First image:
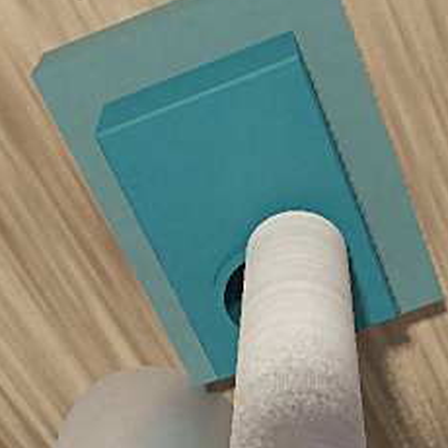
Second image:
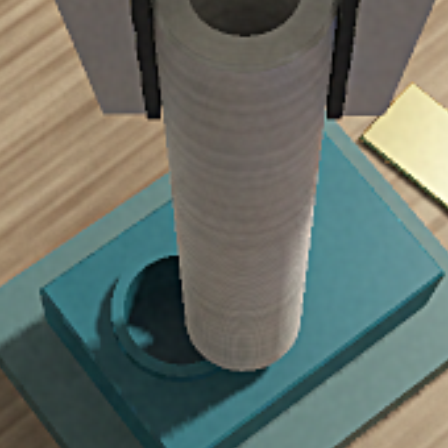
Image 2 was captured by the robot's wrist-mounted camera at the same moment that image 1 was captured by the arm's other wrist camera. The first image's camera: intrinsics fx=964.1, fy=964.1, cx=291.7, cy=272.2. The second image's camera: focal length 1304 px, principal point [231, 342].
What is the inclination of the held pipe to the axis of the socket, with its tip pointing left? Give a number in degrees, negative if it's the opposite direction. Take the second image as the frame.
-4
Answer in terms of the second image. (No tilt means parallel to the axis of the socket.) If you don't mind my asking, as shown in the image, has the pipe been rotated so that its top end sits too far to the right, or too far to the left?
Its top end sits 4° too far to the left.
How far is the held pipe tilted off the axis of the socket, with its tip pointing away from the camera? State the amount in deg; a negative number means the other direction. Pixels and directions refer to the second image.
-2
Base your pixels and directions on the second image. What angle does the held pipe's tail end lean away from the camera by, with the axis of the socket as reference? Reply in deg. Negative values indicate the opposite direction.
2
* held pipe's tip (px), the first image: [296, 256]
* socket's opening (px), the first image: [273, 297]
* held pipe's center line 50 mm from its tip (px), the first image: [297, 412]
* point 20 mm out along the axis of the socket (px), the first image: [278, 348]
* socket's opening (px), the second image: [181, 309]
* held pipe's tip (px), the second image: [243, 316]
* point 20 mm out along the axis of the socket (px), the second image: [184, 270]
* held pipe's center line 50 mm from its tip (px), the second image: [243, 191]
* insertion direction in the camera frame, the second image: [-0.06, 0.30, 0.95]
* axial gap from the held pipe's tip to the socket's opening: 1.0 mm
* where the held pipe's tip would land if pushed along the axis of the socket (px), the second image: [242, 318]
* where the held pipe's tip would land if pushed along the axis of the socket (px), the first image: [296, 253]
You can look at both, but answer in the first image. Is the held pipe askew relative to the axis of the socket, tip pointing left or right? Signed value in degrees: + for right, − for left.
4
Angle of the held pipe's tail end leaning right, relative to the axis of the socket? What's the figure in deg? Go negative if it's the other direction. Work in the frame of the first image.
-4
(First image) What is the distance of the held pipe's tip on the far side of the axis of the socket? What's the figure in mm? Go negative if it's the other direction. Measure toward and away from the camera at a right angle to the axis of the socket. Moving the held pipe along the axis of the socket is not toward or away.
-9.5
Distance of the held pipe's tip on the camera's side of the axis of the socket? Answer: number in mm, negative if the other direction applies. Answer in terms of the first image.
9.5
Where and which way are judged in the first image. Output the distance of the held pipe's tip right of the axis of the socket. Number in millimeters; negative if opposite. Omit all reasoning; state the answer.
5.8
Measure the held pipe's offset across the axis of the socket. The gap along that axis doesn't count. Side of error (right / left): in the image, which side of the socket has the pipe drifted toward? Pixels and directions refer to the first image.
Right
